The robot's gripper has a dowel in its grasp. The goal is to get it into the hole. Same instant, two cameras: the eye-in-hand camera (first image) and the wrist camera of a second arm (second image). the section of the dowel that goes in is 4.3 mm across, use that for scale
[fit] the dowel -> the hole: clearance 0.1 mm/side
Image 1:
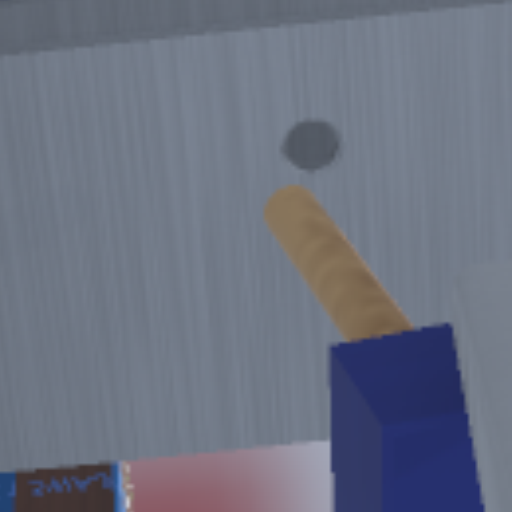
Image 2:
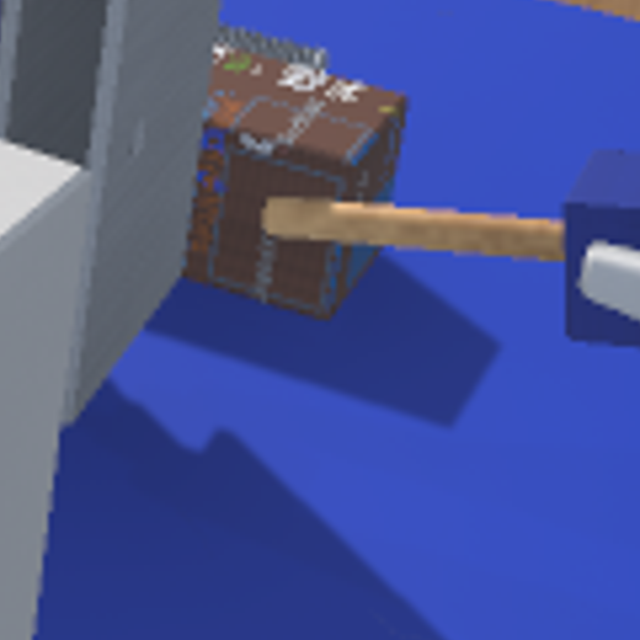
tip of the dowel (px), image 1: (290, 210)
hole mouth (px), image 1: (312, 148)
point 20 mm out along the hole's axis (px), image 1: (340, 258)
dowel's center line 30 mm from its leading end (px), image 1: (426, 399)
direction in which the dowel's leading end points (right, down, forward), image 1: [-0.17, -0.36, 0.92]
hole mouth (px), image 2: (136, 139)
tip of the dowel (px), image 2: (270, 215)
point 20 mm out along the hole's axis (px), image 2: (308, 185)
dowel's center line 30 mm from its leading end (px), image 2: (545, 240)
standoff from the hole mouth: 17.0 mm
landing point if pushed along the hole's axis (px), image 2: (124, 175)
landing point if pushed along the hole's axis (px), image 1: (270, 121)
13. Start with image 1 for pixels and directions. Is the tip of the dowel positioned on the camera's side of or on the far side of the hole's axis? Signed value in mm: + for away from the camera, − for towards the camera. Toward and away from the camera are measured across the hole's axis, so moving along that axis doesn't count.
-3.4
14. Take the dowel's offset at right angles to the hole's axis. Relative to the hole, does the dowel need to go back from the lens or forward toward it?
Back from the lens, 3.4 mm.
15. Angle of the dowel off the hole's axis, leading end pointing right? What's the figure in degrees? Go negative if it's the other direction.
-12
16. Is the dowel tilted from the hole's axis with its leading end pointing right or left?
left
